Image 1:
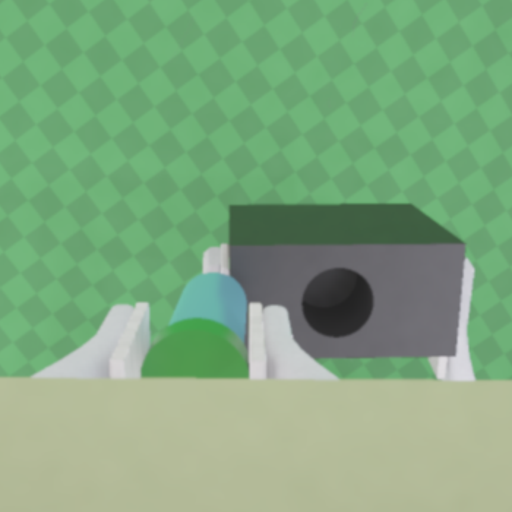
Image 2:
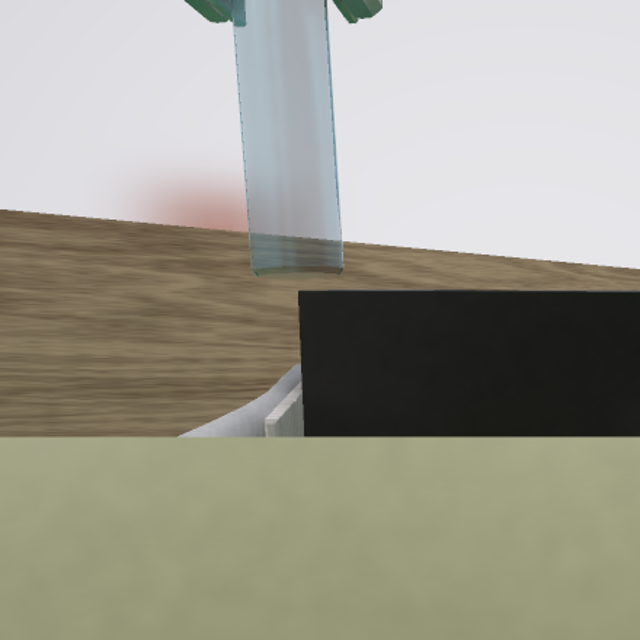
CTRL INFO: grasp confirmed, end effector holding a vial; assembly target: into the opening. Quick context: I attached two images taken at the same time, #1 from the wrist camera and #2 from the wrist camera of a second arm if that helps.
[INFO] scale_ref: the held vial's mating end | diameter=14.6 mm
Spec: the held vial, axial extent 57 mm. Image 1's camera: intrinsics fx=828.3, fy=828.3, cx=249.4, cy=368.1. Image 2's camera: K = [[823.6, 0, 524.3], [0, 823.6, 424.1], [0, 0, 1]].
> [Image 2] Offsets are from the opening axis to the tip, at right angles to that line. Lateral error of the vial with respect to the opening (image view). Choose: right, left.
Left
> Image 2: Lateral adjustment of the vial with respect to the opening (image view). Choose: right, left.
Right
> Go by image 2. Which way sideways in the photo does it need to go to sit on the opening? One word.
right
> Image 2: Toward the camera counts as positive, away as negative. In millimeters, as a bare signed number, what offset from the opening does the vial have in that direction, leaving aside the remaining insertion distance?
-5.9
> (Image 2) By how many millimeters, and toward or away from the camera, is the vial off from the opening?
5.9 mm away from the camera.
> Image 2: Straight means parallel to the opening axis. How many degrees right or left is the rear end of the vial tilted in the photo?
1.8° left.
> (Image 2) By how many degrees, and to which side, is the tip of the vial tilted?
1.8° to the right
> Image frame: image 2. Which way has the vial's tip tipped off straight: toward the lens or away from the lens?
Toward the lens, by 3.4°.
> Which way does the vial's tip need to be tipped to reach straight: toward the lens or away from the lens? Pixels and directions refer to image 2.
Away from the lens, by 3.4°.
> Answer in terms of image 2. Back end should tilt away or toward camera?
toward
